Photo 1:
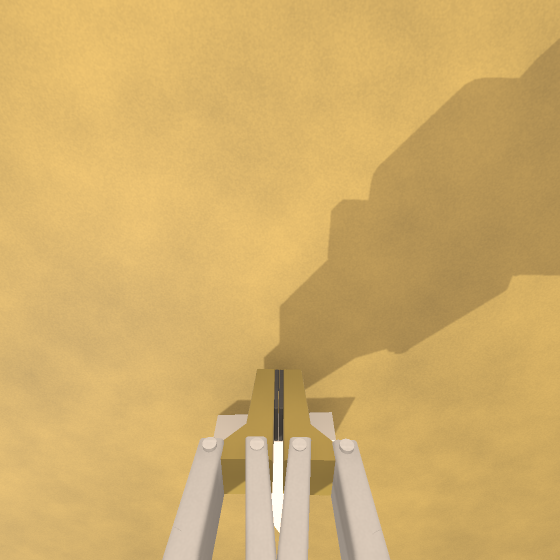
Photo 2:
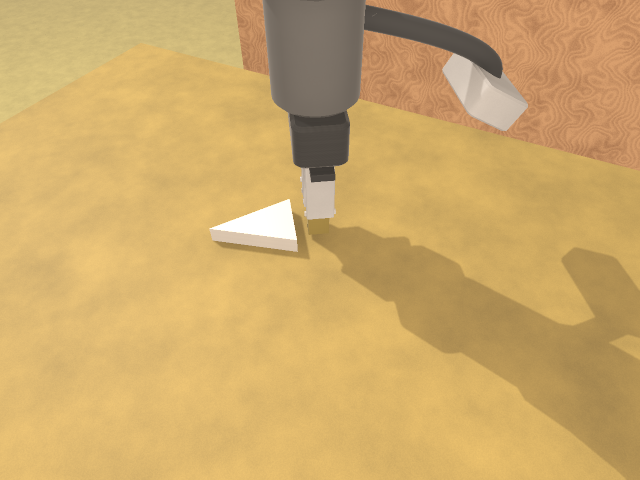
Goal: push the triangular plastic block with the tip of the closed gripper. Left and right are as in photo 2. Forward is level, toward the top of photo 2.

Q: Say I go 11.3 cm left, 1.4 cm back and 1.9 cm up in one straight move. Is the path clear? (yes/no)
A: no
